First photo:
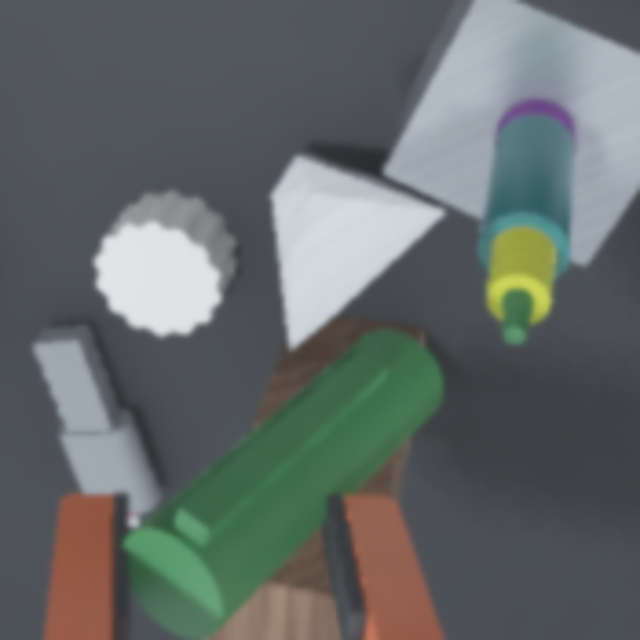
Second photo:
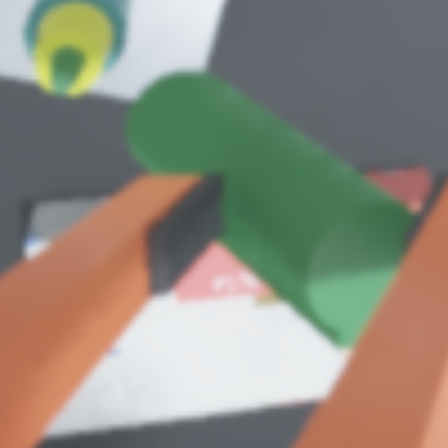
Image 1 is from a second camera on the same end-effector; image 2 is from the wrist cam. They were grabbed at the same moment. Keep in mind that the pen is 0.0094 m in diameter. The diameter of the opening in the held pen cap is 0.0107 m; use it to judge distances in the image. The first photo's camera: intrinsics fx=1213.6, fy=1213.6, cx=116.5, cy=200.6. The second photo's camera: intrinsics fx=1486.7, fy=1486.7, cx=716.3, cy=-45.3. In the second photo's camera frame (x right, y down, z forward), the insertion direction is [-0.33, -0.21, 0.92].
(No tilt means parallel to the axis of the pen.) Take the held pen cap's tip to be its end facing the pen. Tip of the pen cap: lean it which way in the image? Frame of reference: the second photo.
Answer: Right
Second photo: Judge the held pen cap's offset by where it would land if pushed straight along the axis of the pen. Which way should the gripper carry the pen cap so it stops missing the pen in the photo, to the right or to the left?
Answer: It should carry it to the left.
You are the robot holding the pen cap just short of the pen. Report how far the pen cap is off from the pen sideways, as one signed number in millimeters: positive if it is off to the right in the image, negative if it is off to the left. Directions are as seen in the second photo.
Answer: +14 mm
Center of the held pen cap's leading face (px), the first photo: (397, 374)
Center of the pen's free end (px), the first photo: (514, 336)
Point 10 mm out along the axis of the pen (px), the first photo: (510, 378)
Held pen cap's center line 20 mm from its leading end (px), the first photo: (316, 449)
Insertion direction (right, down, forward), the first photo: [0.33, -0.47, 0.82]
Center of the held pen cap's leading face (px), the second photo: (180, 120)
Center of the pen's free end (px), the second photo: (62, 82)
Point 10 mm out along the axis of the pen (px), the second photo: (55, 106)
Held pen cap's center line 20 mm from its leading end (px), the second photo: (249, 173)
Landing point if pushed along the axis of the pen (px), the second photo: (181, 82)
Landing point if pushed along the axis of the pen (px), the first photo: (413, 307)
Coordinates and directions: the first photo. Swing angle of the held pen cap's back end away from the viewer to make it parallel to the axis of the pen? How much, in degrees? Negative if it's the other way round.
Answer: 2
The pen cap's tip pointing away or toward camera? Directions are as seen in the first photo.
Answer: away
